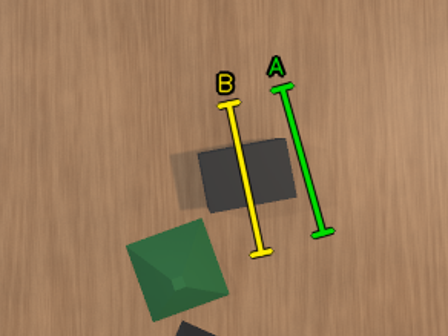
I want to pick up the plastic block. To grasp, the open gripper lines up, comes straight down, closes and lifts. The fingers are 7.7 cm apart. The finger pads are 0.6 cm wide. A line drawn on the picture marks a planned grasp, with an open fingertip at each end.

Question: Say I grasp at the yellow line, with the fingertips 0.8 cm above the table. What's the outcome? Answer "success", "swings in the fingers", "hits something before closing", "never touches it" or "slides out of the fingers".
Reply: success
